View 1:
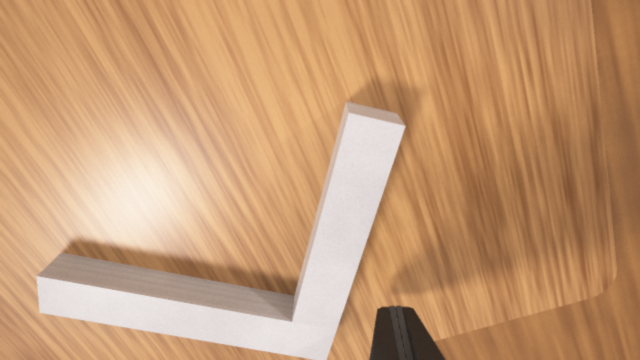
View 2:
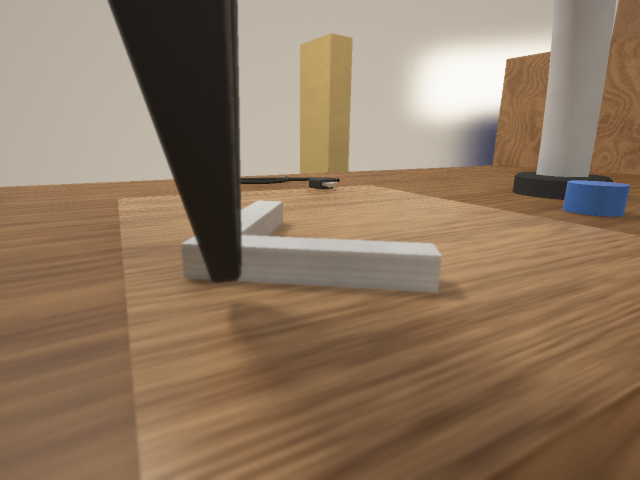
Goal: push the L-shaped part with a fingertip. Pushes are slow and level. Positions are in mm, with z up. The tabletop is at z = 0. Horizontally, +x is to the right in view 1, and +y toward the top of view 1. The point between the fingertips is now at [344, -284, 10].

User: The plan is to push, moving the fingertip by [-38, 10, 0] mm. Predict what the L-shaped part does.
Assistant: It slides along with almost no turn.

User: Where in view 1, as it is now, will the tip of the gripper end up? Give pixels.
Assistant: [291, 292]
